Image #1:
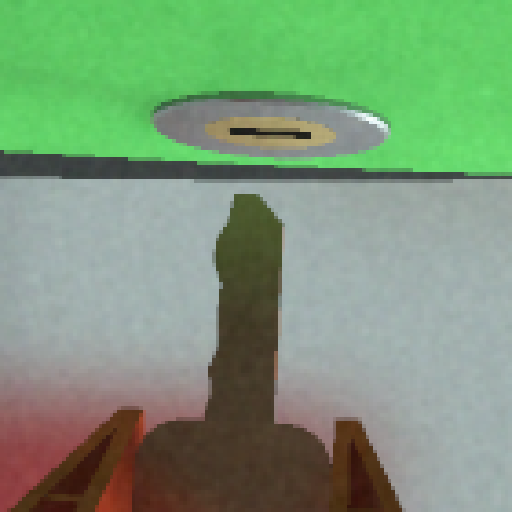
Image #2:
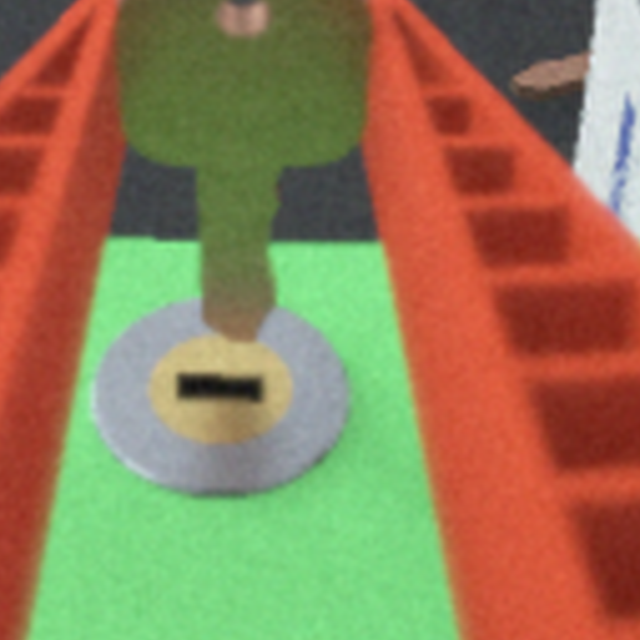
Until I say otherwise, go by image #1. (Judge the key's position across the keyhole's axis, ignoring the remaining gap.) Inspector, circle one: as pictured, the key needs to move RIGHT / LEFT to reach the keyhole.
Right
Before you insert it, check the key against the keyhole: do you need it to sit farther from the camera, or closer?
Closer
